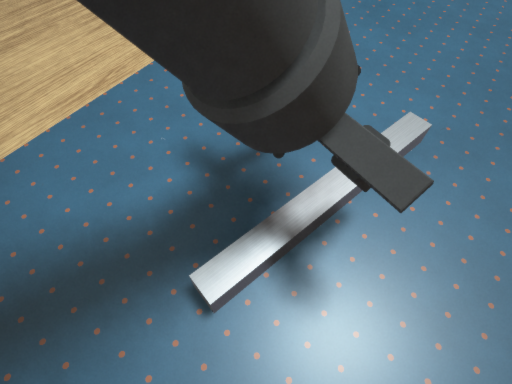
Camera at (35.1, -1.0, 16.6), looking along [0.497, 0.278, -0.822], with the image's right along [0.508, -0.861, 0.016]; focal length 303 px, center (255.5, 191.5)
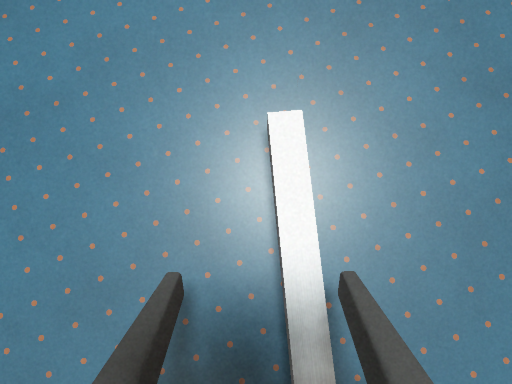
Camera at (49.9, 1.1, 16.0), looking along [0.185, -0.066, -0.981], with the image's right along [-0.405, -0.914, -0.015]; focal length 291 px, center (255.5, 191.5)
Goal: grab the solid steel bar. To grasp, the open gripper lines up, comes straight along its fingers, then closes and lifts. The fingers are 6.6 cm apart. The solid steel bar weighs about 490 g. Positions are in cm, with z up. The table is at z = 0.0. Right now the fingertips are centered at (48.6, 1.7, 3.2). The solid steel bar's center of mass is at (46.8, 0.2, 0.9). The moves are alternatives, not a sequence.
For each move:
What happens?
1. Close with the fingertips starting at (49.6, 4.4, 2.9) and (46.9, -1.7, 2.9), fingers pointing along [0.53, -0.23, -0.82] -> The fingers miss it, and close on air.
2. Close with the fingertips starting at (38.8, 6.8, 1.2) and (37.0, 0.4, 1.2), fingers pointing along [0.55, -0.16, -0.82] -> It swings in the fingers, since they grip too far from its center of mass.
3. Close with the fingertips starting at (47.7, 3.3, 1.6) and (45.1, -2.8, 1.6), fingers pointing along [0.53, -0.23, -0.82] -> It's held firmly, and lifts cleanly.
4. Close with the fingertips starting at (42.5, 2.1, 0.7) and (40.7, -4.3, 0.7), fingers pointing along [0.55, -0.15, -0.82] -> A finger hits the solid steel bar on the way in.
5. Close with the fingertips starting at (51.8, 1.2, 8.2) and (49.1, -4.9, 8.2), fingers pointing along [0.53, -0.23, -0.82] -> The fingers miss it, and close on air.
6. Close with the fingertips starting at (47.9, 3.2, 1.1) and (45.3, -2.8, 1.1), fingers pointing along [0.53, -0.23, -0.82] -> It's held firmly, and lifts cleanly.
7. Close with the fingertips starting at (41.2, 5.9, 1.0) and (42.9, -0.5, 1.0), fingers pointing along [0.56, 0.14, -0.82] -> It swings in the fingers, since they grip too far from its center of mass.
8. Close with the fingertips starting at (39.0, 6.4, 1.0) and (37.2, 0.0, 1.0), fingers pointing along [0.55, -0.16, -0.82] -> It swings in the fingers, since they grip too far from its center of mass.
